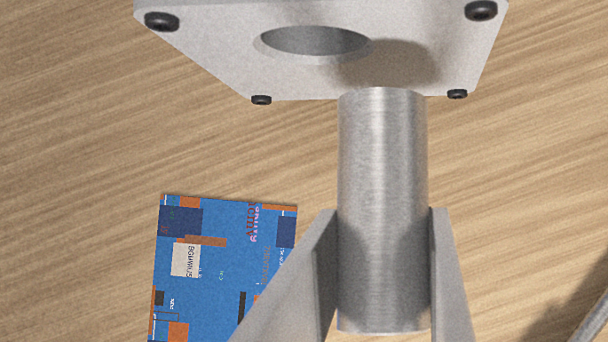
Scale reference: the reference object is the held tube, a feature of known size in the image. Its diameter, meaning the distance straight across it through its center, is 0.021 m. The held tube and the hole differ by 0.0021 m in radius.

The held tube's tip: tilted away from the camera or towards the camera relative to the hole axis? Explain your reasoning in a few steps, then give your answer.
If it were straight, the held tube would be seen about 77° from end-on
It's seen about 72° from end-on
Its rear end leans 77 - 72 = 5° towards the camera, so its tip points away from the camera
Final answer: away
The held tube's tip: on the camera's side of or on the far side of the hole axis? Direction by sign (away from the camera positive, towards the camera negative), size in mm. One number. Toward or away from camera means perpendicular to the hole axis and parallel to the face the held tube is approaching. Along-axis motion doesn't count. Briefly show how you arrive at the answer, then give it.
Tip at (382,102), hole at (315,47)
Gap along the axis ≈ 14.0 mm
Pushed straight in, it lands at (381,42)
Its miss has a component of 5.4 px towards the camera
Scale that way ≈ 1.39 px/mm
Offset = 5.4 / 1.39 = 3.9 mm
Final answer: -3.9
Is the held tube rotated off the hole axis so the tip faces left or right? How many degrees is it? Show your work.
Tip at (382,102)
50 mm back along its center line: (383,319)
If it were straight, that would be at (387,317)
The difference has a component of 5.2 px left
At about 4.37 px/mm, that's 5.2 / 4.37 = 1.2 mm
Its rear end leans asin(1.2 / 50) = 1° that way, so its tip points right
Final answer: 1 deg right
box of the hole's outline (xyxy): [260, 28, 367, 62]
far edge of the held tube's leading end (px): (380,115)
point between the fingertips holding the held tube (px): (385,246)
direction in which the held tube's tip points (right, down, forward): [-0.01, -1.00, 0.09]
